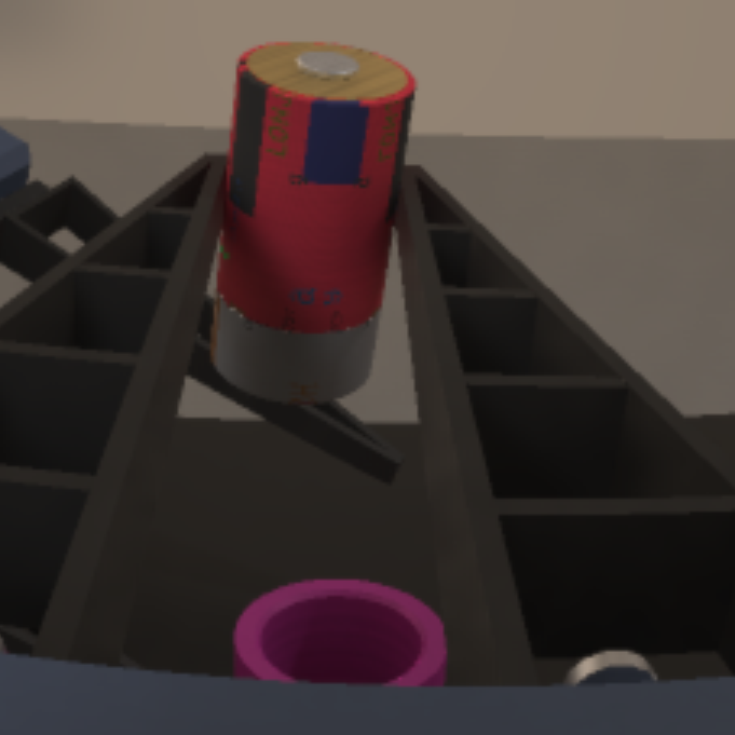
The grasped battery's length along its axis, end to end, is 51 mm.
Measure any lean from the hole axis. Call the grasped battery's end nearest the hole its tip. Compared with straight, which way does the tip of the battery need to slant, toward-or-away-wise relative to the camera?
Toward the camera

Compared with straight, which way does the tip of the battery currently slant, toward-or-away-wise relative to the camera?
Away from the camera

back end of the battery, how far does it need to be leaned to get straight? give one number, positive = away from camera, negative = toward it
+9°

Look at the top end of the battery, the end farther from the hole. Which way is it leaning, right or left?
Right

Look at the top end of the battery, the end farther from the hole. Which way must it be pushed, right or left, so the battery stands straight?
Left

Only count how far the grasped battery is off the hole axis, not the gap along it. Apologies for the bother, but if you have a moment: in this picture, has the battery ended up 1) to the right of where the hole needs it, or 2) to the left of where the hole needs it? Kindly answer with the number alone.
2

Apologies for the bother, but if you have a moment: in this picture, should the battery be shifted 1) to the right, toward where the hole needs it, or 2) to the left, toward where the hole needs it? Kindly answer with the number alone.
1

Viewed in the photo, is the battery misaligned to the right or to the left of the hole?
Left

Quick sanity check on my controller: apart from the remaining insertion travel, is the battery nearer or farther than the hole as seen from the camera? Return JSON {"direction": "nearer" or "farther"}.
{"direction": "farther"}

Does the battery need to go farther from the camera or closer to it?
Closer to the camera, by 12.4 mm.

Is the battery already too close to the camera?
No
